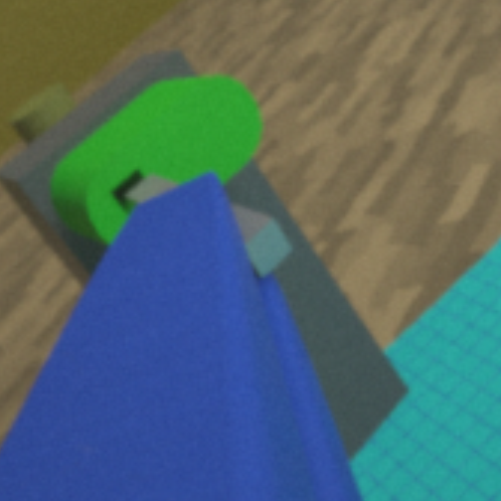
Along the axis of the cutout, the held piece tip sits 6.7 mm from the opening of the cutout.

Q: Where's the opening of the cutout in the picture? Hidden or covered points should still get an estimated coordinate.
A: (134, 194)
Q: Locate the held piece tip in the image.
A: (147, 197)
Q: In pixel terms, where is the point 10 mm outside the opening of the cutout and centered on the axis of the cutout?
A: (155, 199)
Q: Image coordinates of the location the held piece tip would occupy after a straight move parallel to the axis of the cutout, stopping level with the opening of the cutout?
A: (133, 194)
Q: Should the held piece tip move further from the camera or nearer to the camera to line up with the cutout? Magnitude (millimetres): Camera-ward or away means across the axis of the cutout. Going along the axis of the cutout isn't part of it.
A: 0 mm
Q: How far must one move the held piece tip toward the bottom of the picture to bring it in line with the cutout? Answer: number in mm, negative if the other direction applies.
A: 0
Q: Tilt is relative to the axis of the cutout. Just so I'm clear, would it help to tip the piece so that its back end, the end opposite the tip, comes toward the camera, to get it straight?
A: Yes
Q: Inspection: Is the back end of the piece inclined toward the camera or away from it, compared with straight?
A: The back end is inclined 4° away from the camera.
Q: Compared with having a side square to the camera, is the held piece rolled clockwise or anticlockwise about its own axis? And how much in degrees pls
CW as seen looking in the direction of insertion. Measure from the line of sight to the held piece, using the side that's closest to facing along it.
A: 29° clockwise
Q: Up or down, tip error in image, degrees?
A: Up 6°
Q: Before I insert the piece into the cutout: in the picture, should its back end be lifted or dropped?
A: Lifted
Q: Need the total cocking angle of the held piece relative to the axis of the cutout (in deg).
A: 7
